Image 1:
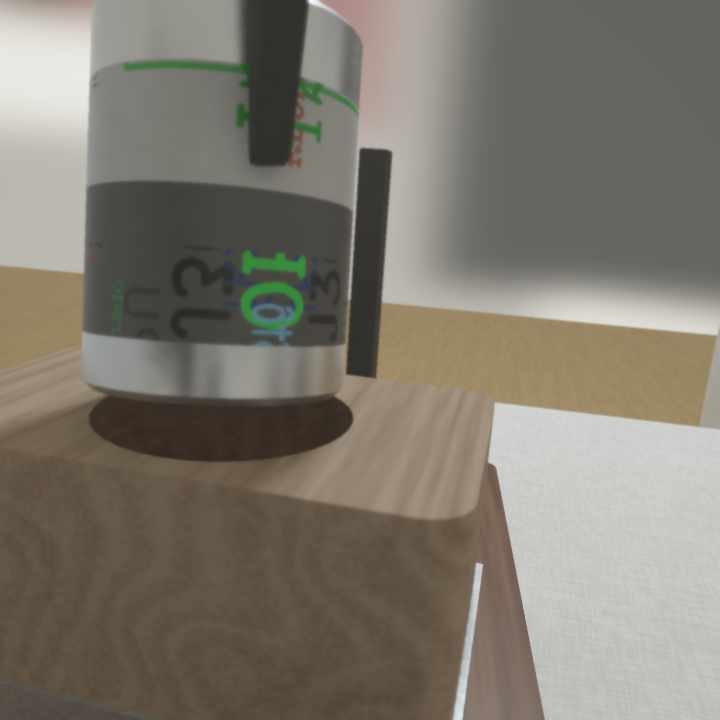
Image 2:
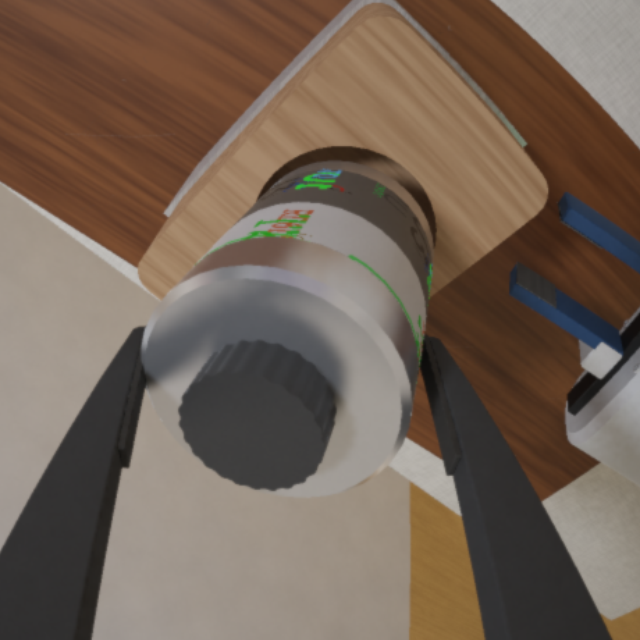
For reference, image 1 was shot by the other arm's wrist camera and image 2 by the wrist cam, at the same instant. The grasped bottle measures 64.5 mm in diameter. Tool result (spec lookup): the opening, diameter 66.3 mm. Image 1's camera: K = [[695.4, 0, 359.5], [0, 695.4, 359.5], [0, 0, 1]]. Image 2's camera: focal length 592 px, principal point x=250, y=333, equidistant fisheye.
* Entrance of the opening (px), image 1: x=225, y=411
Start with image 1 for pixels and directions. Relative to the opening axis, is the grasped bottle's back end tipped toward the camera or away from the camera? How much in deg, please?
9.8° away
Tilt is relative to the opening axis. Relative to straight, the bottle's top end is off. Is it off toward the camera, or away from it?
away
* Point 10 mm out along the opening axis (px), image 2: x=342, y=247
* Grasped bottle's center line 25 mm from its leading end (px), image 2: x=326, y=280
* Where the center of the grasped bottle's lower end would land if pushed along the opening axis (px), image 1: x=216, y=411
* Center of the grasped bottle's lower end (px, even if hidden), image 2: x=341, y=249
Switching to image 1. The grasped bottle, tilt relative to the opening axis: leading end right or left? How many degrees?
1.7° left
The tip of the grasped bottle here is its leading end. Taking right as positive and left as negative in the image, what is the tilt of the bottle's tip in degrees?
-1.7°
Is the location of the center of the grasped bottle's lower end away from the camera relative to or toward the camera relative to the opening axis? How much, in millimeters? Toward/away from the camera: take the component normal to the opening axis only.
0.4 mm toward
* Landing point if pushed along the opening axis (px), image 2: x=342, y=240
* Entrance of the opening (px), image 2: x=343, y=234
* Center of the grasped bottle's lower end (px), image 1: x=216, y=387
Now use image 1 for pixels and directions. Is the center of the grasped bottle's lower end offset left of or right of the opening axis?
Left
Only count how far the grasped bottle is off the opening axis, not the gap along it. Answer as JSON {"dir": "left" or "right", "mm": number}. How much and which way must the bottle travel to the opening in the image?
{"dir": "right", "mm": 2.5}
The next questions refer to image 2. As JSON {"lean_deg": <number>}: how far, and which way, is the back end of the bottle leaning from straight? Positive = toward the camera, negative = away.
{"lean_deg": 4.5}
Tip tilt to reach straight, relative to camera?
4.5° toward the camera.
